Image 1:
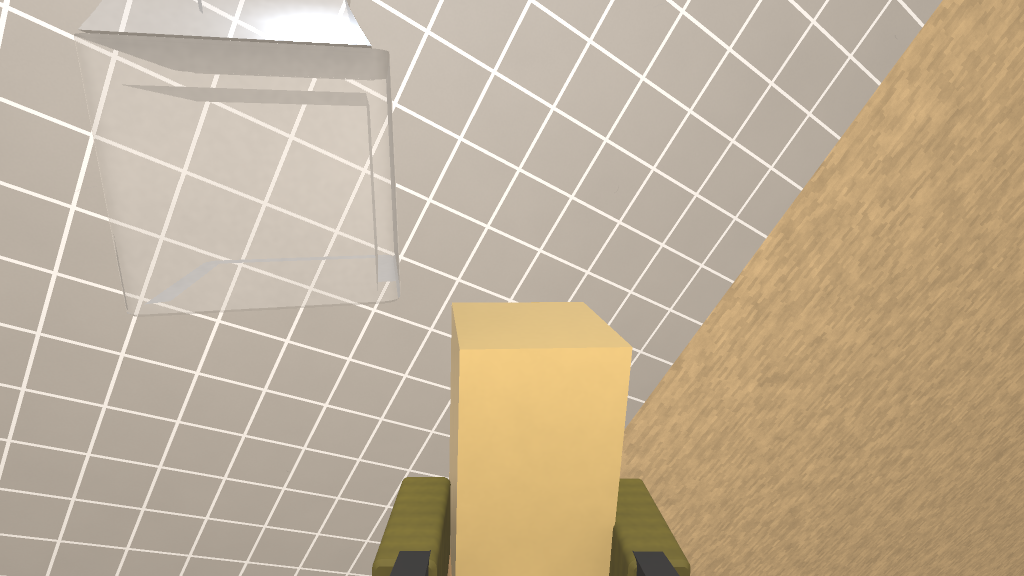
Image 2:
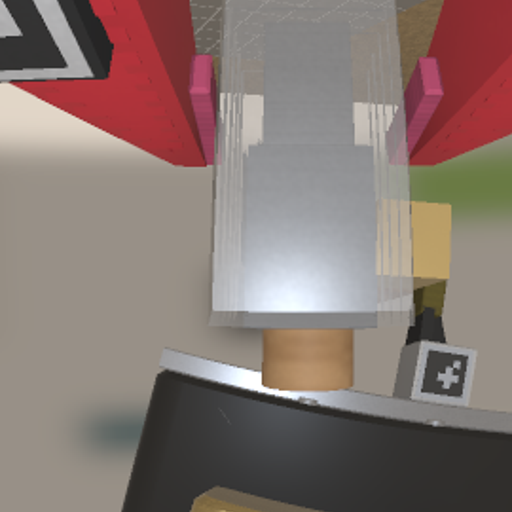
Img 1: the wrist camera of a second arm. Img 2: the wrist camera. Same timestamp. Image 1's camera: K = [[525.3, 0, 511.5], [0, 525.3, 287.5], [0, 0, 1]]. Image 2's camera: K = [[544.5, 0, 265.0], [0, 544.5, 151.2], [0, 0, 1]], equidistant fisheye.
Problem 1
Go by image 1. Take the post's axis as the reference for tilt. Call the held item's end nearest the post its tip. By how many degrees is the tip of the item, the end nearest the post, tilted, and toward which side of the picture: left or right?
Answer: 2° to the right

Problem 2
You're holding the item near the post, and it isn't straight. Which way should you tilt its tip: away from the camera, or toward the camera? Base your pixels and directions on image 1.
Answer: toward

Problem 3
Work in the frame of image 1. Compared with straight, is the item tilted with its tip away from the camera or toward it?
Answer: It's tilted with its tip away from the camera.

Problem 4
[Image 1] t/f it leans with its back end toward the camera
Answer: true

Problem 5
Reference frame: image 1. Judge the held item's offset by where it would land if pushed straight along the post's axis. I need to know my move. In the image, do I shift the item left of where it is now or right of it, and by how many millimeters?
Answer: Right of it, 28.8 mm

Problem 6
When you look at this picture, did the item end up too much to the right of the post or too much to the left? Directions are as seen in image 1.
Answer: left
